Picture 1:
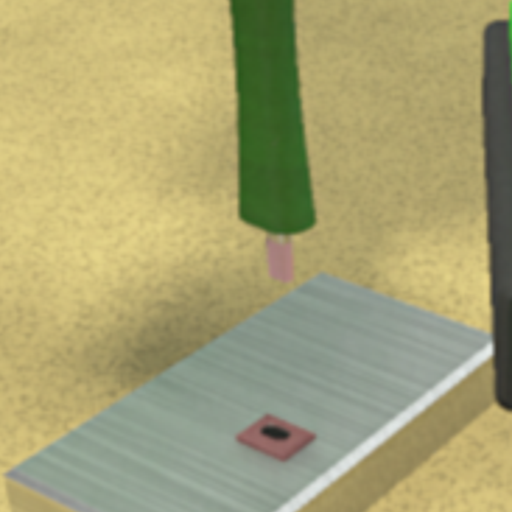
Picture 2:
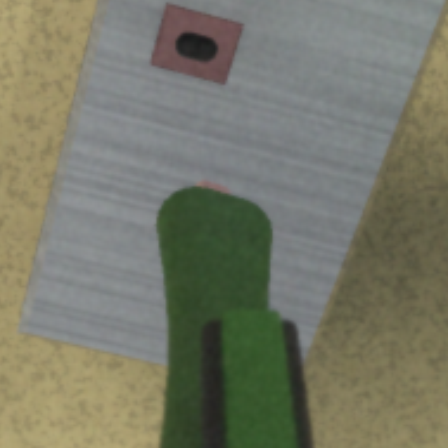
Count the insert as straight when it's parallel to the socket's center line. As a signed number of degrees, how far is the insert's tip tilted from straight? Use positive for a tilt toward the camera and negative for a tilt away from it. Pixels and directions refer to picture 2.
-2°
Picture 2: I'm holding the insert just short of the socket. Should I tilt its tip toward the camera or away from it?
Toward the camera.
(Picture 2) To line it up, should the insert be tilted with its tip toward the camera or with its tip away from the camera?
Tilt it 2° with its tip toward the camera.
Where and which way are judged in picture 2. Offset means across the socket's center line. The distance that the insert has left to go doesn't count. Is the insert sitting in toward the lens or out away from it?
out
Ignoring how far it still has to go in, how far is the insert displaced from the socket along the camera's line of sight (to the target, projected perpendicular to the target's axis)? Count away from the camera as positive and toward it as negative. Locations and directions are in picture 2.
+8.9 mm
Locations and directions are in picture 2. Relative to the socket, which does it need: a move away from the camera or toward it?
toward
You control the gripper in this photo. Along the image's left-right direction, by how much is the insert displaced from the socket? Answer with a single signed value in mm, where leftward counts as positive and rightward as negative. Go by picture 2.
-1.2 mm
